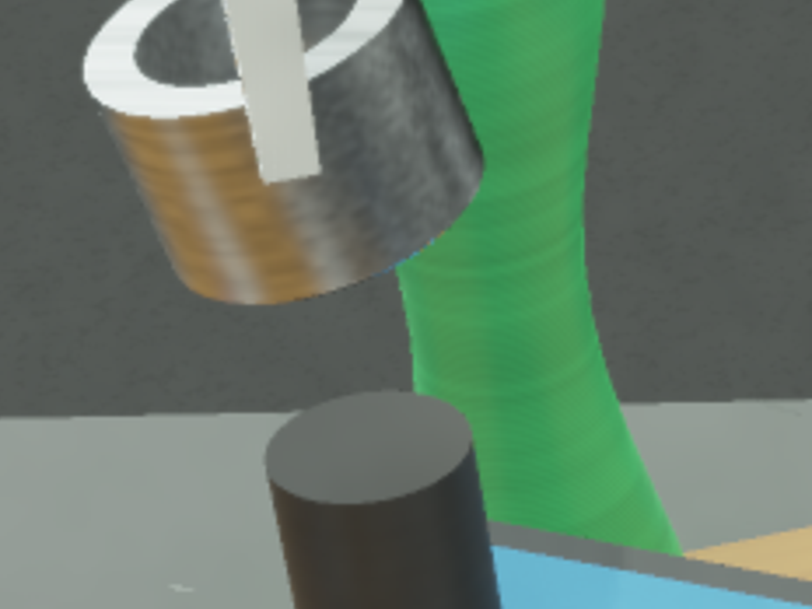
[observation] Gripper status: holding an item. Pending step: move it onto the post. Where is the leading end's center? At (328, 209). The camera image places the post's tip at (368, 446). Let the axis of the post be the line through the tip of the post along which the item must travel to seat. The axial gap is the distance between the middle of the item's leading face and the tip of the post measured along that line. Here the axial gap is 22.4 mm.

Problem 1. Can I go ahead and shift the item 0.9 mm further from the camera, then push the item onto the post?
Not yet. That move goes the wrong way. Tilt the item's rear end 11.4 degrees to the right, pivoting on its leading end. Move the item 0.9 mm nearer to the camera. Then guide it straight on.
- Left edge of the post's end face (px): (264, 463)
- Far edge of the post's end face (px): (358, 393)
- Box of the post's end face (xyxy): [265, 391, 471, 503]
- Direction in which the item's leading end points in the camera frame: [0.21, 0.74, 0.64]
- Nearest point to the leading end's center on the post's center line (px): (325, 215)
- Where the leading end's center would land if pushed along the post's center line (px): (372, 439)
